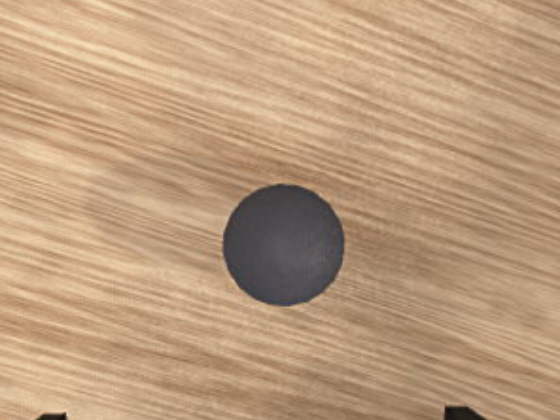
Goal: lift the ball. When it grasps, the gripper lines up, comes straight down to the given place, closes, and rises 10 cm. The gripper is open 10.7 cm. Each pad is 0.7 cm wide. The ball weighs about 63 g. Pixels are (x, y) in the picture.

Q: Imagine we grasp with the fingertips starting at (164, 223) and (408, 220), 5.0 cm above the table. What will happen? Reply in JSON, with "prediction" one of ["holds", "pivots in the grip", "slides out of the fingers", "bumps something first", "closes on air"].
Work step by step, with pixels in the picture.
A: Way in: clear.
The fingers overlap it by 0.5 cm from their tips.
They meet a corner or a slope.
That's too steep for friction to hold.
Answer: {"prediction": "slides out of the fingers"}
